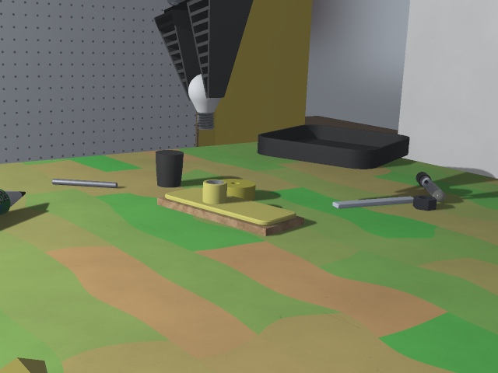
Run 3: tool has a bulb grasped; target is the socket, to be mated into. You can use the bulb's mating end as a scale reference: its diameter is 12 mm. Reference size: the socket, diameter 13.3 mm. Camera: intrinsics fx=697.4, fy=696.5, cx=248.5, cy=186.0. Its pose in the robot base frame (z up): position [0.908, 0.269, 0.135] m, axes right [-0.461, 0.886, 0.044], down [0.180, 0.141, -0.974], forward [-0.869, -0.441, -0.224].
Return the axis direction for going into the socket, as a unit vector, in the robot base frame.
[0.00, 0.00, -1.00]
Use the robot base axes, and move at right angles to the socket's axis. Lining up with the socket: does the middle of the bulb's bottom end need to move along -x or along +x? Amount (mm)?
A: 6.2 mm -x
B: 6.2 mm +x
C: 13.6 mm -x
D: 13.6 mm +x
C
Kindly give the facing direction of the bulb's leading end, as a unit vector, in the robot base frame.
[-0.03, 0.03, -1.00]
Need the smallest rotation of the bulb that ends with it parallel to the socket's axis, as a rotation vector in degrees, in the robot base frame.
[-2, -2, 0]
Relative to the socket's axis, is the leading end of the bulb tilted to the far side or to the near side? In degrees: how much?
far side, 0.7°
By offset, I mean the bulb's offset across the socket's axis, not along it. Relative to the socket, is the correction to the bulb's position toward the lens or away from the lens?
Away from the lens
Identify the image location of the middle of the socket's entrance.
(215, 182)
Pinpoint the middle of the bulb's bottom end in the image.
(205, 128)
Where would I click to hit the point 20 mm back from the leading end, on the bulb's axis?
(205, 100)
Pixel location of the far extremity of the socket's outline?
(215, 180)
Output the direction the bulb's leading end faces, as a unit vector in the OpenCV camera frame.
[-0.01, 0.97, 0.24]
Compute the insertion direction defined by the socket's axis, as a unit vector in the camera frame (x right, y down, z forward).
[-0.04, 0.97, 0.22]
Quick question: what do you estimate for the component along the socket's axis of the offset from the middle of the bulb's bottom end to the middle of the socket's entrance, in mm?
40.7 mm
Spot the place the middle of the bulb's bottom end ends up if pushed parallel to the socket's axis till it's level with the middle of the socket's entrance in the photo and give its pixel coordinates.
(204, 185)
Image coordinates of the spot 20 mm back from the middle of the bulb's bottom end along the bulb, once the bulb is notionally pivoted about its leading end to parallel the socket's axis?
(206, 100)
